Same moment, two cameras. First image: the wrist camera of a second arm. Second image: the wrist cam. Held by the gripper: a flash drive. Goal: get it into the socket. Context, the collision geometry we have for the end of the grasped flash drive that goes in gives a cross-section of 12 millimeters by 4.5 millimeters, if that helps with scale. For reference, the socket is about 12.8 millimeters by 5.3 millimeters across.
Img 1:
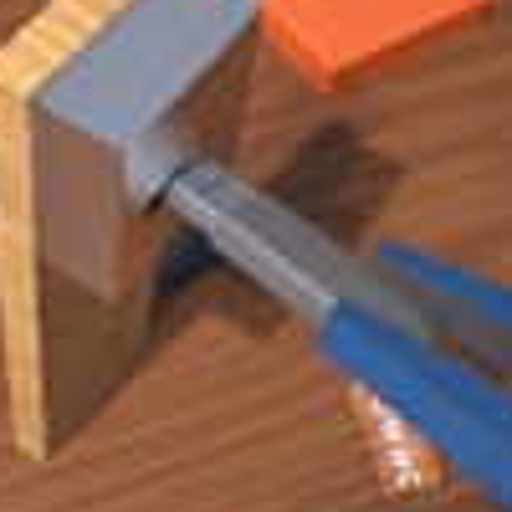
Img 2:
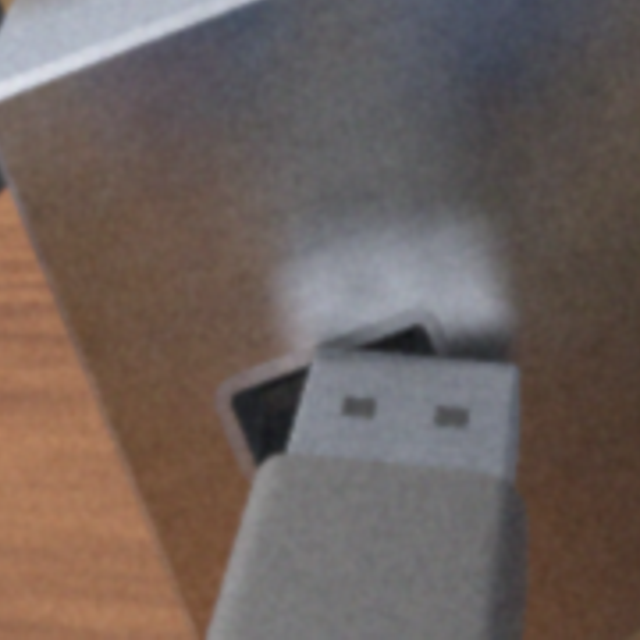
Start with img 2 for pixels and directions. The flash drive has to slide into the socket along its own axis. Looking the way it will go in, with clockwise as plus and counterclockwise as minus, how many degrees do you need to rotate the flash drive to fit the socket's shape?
-21°

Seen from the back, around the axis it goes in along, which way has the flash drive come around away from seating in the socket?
Clockwise

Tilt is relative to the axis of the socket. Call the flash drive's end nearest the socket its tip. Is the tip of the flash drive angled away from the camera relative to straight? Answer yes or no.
no

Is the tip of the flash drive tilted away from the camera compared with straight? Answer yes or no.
no

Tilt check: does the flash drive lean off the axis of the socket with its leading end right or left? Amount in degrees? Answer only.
8 degrees right

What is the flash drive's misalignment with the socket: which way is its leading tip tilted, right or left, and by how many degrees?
Right, 8 degrees

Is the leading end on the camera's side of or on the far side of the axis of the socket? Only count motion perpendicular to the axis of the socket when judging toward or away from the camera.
Camera's side

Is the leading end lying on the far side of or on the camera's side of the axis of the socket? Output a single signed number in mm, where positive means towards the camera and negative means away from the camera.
+1.1
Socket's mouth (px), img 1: (166, 189)
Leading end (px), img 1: (185, 177)
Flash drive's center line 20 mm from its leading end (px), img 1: (271, 243)
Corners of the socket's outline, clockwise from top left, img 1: (187, 157), (185, 175), (144, 222), (146, 204)
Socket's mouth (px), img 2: (341, 398)
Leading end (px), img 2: (417, 390)
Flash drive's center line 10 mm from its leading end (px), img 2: (395, 501)
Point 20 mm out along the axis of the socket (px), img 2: (337, 630)
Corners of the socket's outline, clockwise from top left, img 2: (226, 394), (423, 319), (456, 401), (259, 475)
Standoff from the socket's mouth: 1.0 mm
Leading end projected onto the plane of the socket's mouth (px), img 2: (416, 380)
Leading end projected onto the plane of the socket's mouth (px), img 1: (180, 175)
